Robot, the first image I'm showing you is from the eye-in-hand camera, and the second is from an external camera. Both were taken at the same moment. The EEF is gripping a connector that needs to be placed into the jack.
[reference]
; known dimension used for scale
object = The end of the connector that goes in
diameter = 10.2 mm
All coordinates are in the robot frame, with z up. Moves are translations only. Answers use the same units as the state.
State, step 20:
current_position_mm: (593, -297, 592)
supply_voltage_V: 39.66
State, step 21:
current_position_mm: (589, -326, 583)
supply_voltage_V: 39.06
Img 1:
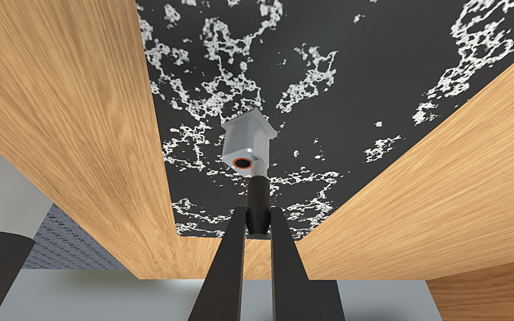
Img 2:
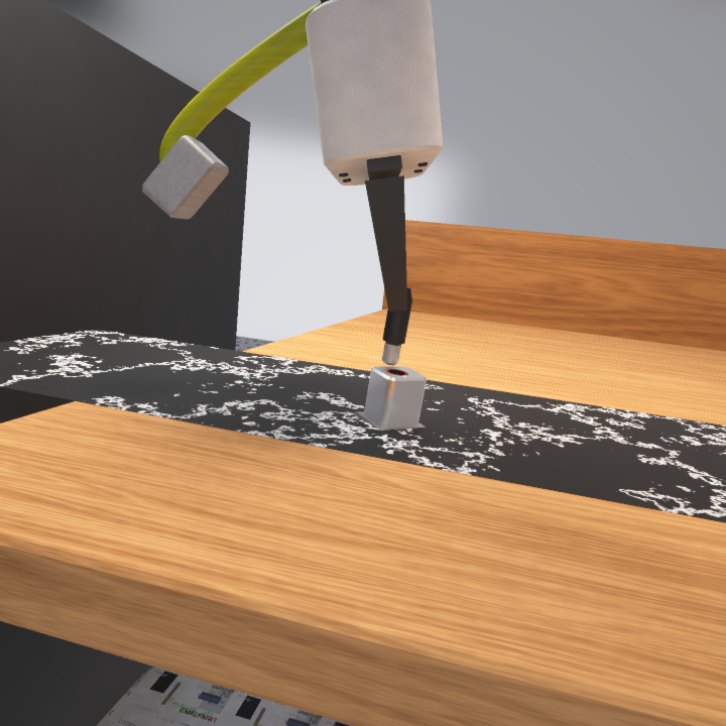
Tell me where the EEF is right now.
(589, -326, 583)
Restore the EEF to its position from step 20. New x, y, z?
(593, -297, 592)
